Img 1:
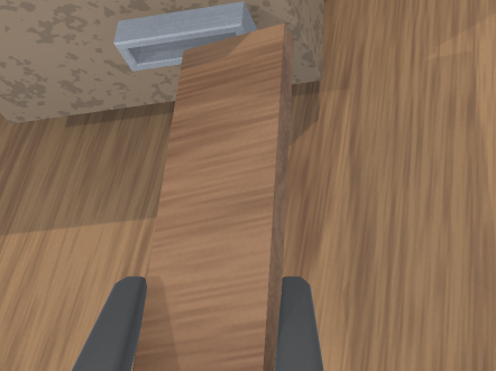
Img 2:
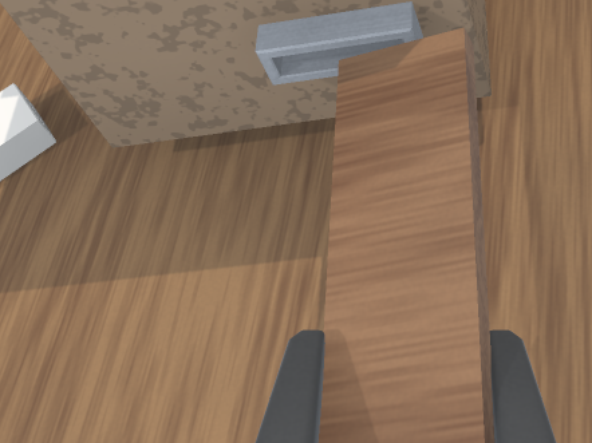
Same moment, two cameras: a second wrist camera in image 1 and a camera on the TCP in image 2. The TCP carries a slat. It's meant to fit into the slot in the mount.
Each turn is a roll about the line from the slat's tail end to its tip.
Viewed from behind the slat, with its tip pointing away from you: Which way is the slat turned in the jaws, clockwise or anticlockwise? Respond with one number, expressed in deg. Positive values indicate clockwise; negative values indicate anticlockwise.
-22
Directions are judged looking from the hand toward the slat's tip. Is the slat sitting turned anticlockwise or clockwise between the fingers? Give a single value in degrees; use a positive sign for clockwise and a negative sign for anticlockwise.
-22
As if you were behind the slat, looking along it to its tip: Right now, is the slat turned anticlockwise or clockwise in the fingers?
Anticlockwise
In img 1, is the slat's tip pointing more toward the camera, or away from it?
Away
